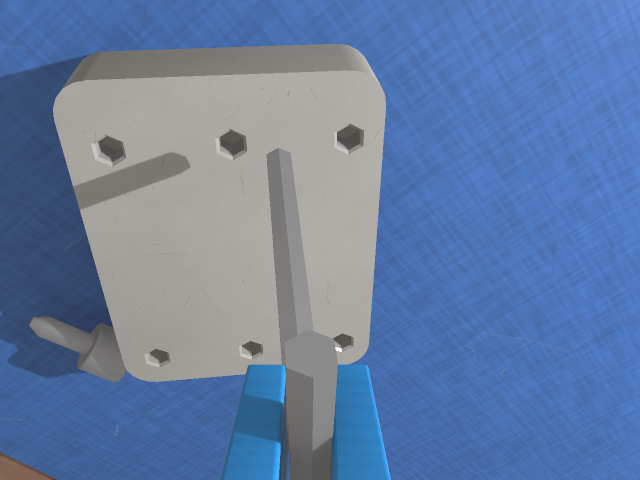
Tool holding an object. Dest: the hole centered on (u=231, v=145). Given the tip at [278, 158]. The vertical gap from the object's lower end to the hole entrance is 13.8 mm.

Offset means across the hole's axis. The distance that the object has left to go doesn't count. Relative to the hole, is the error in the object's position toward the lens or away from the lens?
Toward the lens

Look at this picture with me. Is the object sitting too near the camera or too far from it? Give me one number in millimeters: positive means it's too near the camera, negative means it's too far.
+3 mm

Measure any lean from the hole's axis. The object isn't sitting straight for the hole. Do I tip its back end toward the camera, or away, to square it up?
Toward

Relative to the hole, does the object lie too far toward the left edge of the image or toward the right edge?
It lies too far toward the right edge.

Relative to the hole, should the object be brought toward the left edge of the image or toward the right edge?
It should be brought toward the left edge.

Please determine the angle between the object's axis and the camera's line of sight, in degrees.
35 deg

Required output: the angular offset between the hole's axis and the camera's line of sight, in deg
26 deg

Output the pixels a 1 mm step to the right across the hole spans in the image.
3.9

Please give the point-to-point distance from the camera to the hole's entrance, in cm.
15.3 cm

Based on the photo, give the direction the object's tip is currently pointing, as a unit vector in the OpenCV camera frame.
[-0.11, -0.68, 0.72]

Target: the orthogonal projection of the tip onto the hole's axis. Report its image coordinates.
[230, 169]

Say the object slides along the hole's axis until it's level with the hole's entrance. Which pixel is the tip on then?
[275, 134]
